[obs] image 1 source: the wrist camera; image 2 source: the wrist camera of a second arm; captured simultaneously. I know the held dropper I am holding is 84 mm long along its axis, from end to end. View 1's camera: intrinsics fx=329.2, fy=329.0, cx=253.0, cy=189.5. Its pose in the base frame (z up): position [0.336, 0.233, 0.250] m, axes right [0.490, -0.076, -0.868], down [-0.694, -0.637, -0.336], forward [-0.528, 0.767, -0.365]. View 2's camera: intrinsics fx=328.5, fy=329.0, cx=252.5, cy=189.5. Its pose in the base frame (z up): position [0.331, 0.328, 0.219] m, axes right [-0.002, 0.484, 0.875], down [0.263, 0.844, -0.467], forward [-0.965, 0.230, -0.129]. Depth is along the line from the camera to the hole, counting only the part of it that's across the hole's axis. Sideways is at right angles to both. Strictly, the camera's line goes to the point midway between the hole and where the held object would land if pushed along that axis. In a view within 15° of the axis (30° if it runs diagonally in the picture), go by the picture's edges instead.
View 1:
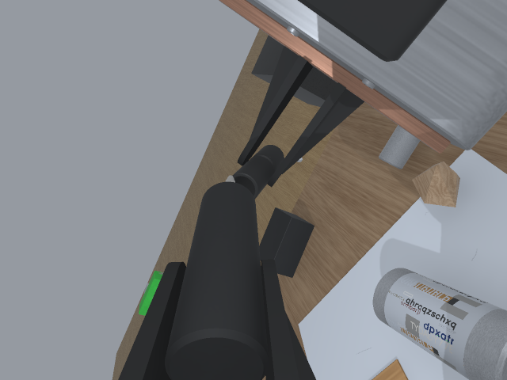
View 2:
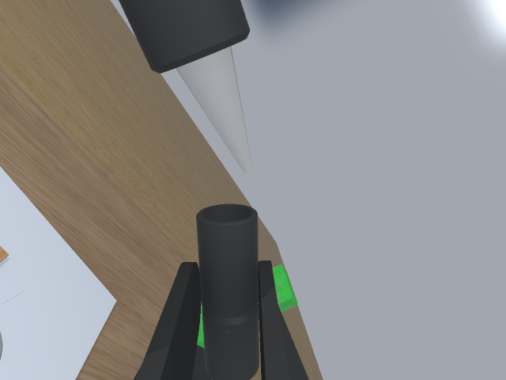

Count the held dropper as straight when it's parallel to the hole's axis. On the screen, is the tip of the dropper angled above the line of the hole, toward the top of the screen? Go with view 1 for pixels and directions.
Yes
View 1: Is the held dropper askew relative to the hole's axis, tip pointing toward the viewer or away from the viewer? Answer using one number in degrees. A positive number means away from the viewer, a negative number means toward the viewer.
14
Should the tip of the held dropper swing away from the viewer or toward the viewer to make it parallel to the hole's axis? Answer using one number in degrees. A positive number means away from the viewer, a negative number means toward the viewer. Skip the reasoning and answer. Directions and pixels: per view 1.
-14
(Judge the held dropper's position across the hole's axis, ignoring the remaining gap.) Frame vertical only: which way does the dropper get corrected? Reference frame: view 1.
Toward the bottom
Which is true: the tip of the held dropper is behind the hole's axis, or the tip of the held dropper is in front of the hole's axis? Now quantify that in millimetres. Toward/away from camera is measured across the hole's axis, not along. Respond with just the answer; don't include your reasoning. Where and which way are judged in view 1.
In front, 8 mm
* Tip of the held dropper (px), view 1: [230, 177]
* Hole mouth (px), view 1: [242, 188]
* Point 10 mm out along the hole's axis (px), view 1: [233, 197]
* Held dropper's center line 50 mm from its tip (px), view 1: [225, 252]
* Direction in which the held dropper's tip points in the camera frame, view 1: [-0.03, -0.44, 0.90]
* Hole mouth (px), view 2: [227, 212]
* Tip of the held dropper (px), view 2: [248, 169]
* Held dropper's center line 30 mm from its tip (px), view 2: [186, 15]
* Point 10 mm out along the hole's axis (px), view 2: [225, 172]
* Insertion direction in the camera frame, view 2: [0.01, 0.96, 0.26]
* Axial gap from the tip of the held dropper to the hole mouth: 12 mm
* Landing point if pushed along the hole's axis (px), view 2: [249, 225]
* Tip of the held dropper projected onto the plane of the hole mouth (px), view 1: [241, 167]
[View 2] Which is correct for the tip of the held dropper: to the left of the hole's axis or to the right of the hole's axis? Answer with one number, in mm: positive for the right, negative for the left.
5
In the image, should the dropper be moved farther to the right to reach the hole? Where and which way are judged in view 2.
No
